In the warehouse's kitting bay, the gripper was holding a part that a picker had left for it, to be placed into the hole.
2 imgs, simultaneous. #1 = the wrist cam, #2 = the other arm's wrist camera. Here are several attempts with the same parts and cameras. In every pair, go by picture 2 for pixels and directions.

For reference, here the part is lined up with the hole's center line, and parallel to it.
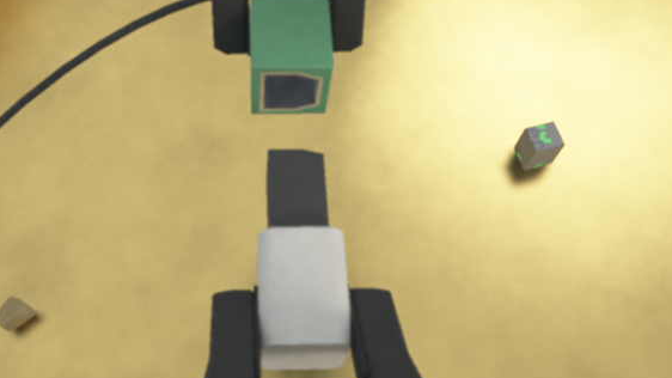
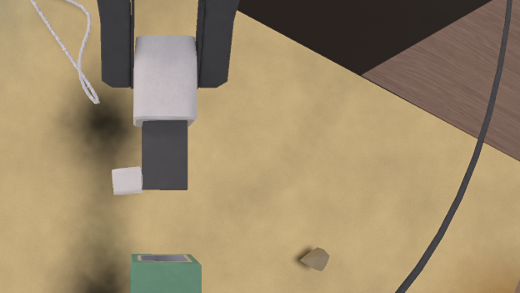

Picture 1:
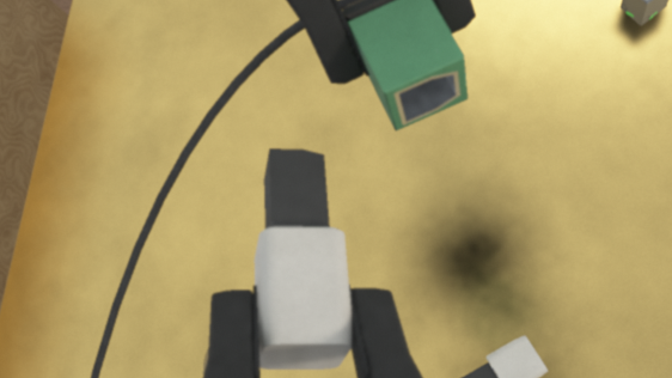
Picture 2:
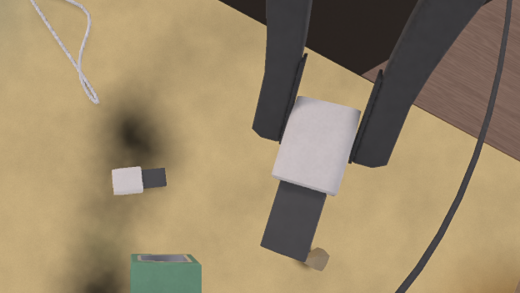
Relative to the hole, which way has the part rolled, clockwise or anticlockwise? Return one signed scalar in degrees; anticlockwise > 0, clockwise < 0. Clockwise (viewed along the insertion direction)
-20.9
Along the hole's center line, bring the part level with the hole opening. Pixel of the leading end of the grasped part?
(283, 259)
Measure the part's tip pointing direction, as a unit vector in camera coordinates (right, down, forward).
[-0.29, 0.96, 0.02]

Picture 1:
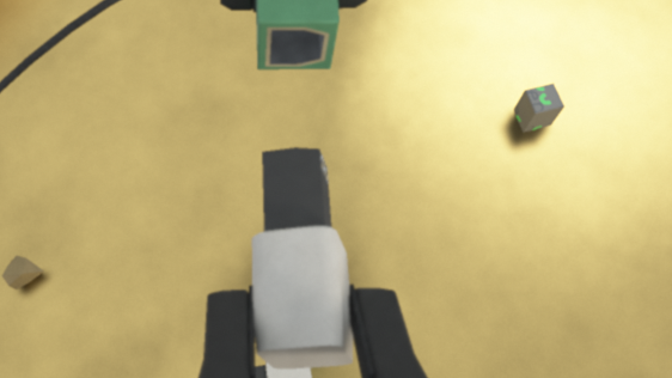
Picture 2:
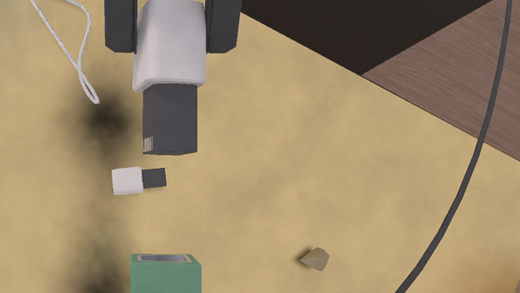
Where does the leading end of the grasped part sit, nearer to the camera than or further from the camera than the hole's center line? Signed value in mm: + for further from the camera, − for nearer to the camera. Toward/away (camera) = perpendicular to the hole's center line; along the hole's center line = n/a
1.2
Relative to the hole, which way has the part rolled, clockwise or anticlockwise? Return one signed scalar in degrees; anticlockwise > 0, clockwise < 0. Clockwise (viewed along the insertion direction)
14.7
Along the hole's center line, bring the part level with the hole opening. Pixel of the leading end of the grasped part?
(167, 257)
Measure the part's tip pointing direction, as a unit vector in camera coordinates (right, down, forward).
[-0.01, 1.00, -0.08]

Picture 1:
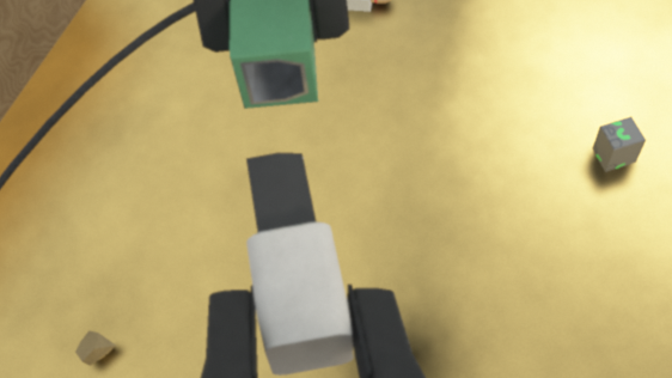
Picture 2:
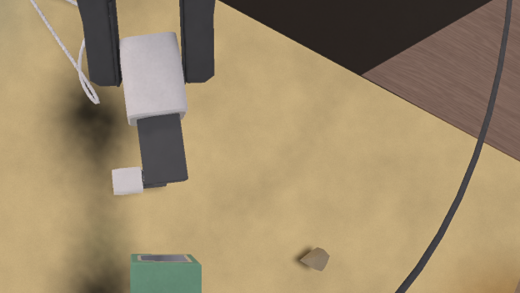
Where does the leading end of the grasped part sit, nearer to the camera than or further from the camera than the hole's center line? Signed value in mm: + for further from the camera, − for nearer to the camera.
4.4
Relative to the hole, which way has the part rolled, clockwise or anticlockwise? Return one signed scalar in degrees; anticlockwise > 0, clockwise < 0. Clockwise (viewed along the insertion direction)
-1.5
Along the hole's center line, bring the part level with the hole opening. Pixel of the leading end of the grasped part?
(165, 256)
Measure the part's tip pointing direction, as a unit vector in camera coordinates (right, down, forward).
[0.12, 0.99, -0.10]

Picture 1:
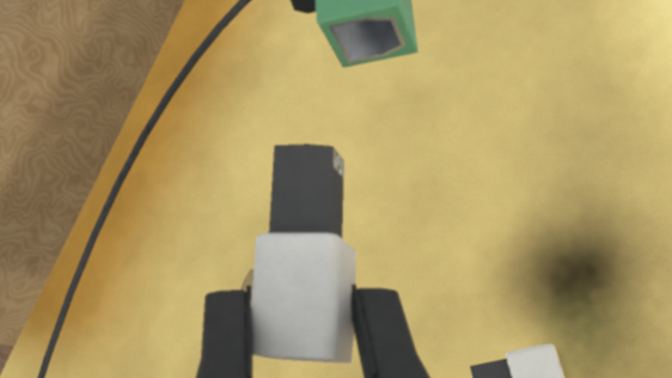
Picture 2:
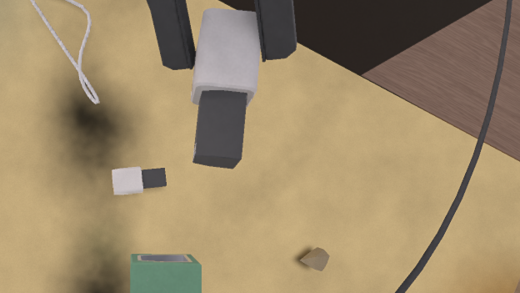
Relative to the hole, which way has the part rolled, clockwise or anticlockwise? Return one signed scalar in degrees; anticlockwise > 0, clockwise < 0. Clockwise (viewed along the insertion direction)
-3.2
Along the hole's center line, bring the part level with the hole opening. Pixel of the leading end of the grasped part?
(216, 259)
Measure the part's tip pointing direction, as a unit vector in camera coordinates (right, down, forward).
[-0.13, 0.97, -0.20]
